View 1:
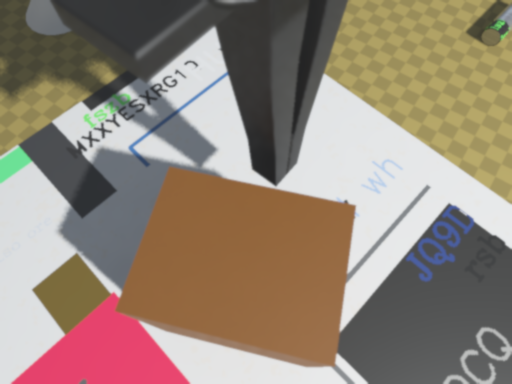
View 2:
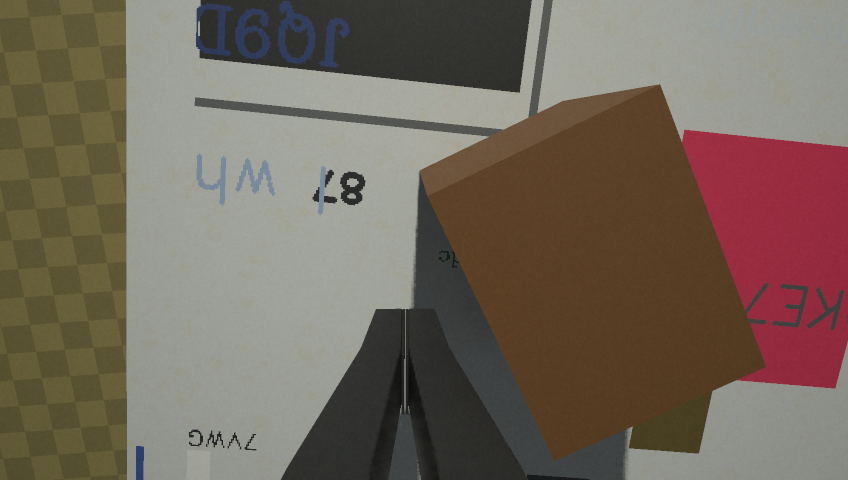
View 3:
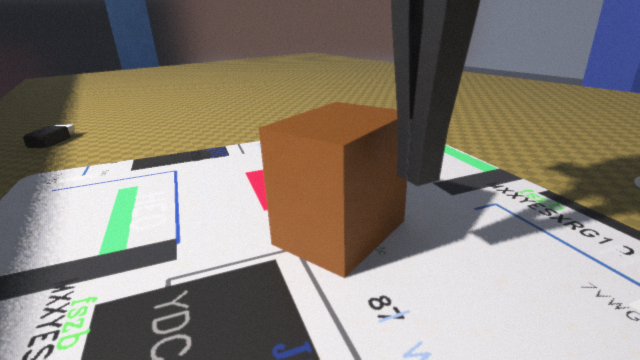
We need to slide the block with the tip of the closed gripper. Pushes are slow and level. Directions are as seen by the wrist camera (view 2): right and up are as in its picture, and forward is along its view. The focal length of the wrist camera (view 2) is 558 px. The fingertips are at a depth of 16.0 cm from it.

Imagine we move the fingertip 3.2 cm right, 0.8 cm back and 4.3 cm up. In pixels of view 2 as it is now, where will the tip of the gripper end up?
(520, 180)

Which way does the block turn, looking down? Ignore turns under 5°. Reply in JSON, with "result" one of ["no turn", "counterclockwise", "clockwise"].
{"result": "clockwise"}
